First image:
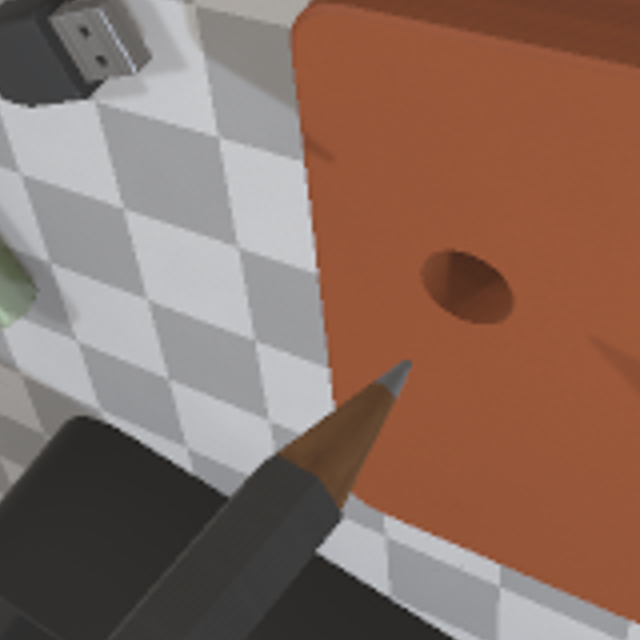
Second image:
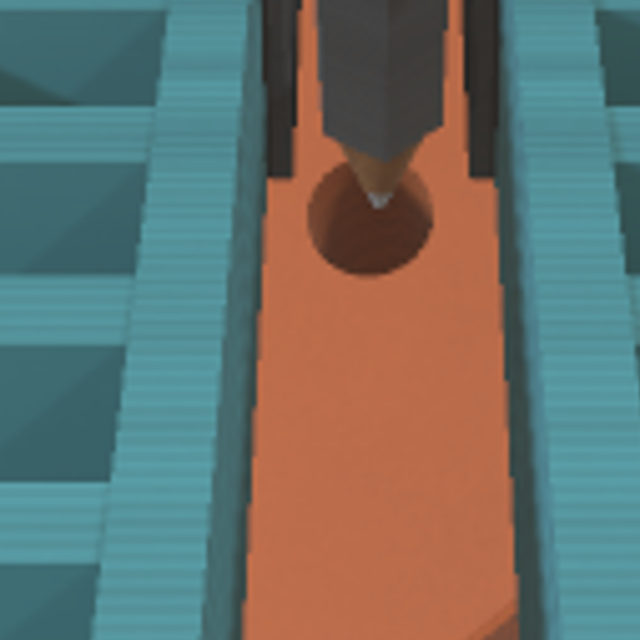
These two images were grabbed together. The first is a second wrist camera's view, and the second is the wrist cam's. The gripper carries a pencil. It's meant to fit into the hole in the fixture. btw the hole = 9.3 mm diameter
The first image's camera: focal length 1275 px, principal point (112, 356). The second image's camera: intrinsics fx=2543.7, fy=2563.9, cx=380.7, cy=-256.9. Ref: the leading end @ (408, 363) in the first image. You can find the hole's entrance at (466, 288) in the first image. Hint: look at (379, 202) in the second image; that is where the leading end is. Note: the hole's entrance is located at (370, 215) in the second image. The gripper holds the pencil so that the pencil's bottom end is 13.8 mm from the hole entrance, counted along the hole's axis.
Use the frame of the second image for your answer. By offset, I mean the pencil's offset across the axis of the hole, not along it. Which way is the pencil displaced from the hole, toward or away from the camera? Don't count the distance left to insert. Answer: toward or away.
toward
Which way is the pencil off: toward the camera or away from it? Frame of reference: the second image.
Toward the camera, 4.7 mm.
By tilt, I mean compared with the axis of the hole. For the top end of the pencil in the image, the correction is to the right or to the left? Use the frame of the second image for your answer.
left
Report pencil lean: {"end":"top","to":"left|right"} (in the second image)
{"end":"top","to":"right"}
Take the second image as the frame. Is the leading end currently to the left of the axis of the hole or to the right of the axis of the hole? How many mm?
0.8 mm right
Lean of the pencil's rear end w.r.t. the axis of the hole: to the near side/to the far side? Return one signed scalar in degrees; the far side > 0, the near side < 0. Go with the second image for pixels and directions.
+1
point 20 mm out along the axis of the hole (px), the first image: (363, 442)
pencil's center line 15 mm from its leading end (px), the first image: (306, 483)
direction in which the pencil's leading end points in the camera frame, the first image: [0.64, -0.65, 0.41]
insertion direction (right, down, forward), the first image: [0.57, -0.69, 0.45]
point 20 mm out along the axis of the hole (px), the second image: (344, 106)
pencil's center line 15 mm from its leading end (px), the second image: (379, 106)
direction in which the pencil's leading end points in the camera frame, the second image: [0.00, 0.55, 0.83]
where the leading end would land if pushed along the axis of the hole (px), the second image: (395, 272)
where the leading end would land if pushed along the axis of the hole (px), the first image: (478, 257)
